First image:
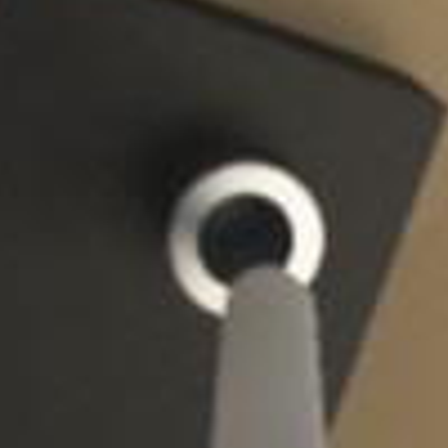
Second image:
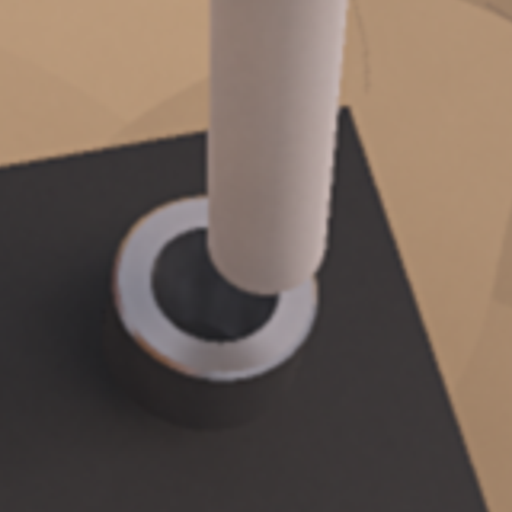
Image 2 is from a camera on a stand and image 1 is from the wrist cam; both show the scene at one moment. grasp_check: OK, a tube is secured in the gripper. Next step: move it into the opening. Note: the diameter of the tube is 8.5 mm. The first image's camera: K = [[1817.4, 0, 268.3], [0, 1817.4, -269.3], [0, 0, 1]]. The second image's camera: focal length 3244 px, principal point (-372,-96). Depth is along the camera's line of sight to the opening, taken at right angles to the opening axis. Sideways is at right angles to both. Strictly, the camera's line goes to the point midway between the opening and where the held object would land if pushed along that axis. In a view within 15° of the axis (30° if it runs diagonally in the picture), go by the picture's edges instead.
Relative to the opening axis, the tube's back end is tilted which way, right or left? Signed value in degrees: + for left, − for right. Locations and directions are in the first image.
8
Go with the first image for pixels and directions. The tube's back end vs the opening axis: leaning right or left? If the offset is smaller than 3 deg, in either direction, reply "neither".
Left
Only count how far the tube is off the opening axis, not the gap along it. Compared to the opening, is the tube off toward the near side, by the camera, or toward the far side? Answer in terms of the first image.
Toward the far side, 3.1 mm.
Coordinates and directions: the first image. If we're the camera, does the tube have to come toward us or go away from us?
toward us
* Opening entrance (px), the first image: (246,241)
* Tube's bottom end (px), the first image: (268,311)
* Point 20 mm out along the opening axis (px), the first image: (276,302)
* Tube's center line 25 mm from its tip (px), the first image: (268,412)
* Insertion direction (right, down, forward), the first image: [-0.14, 0.01, 0.99]
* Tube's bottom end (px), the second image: (266,240)
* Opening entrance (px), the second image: (215,284)
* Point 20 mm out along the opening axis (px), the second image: (248,161)
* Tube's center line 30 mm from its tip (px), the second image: (274,67)
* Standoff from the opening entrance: 12.3 mm
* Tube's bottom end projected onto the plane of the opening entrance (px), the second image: (244,313)
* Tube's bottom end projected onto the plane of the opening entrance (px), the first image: (250,273)
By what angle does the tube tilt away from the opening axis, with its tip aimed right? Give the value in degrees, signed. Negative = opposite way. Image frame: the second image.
5
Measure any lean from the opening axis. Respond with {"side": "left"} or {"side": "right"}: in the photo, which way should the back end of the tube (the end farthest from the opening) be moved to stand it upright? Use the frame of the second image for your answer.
{"side": "right"}
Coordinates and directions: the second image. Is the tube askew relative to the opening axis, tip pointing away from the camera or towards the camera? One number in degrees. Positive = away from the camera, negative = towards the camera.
7
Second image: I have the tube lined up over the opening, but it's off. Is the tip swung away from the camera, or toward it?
Away from the camera.
